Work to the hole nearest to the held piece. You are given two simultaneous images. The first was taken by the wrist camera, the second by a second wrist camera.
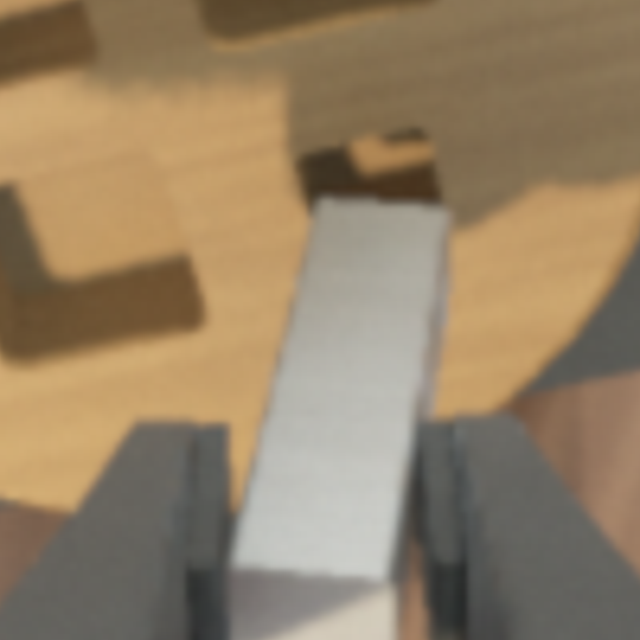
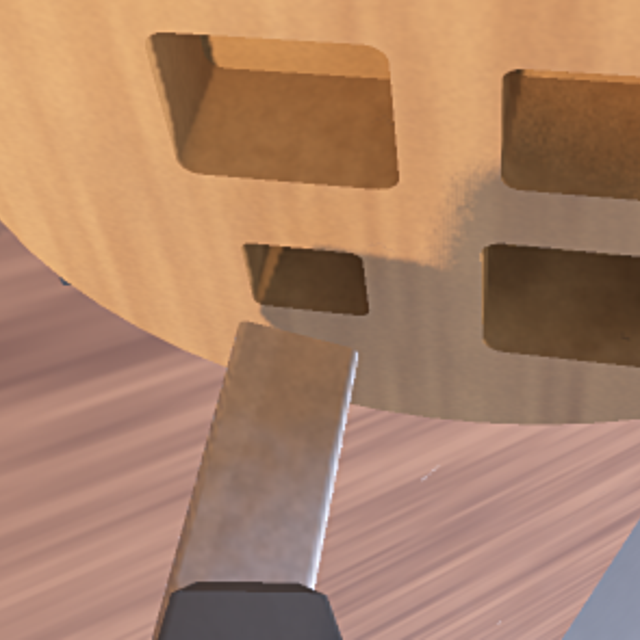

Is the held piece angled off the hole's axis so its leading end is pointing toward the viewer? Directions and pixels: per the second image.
No

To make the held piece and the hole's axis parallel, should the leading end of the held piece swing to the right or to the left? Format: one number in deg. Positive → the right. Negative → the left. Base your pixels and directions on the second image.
-2

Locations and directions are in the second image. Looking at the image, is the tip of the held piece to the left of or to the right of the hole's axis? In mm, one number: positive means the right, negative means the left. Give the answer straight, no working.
0.1

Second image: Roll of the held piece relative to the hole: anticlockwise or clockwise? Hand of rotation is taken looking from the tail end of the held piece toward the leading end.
Clockwise

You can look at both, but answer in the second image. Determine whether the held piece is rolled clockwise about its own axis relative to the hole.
Yes
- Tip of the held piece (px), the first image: x=382, y=259
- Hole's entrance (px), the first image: x=372, y=197
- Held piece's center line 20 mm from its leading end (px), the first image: x=348, y=433
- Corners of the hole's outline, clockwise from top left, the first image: x=291, y=156, x=426, y=125, x=451, y=237, x=322, y=266
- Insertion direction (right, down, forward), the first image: [-0.03, -0.66, 0.75]
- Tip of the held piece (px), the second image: x=290, y=372
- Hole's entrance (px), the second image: x=306, y=280
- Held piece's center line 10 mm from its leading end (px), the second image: x=268, y=469
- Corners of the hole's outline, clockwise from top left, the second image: x=239, y=241, x=362, y=253, x=370, y=317, x=254, y=304
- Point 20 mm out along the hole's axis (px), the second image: x=267, y=493
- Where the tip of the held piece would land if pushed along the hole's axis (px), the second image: x=307, y=280
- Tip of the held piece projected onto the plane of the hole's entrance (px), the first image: x=372, y=196
